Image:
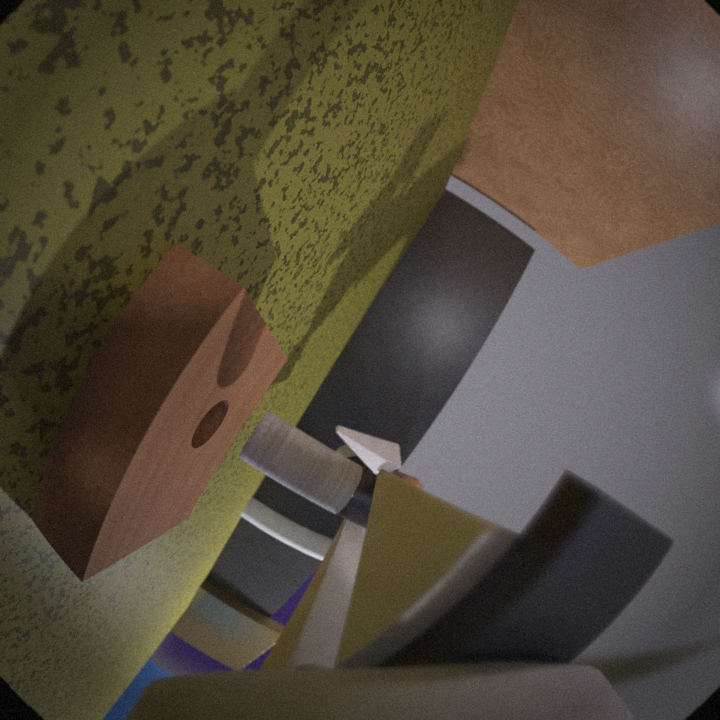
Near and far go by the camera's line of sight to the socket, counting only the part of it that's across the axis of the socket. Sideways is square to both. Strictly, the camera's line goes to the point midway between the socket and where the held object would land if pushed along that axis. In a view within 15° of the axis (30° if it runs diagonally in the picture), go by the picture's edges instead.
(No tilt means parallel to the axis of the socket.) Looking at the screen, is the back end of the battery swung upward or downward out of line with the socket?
upward
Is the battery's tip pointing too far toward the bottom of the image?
Yes
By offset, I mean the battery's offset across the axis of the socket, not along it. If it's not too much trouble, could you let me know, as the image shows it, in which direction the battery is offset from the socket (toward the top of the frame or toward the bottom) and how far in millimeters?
Toward the top of the frame, 7 mm
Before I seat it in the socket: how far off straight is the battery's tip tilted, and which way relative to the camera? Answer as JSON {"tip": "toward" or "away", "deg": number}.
{"tip": "toward", "deg": 5}
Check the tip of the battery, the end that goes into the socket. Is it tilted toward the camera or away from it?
Toward the camera
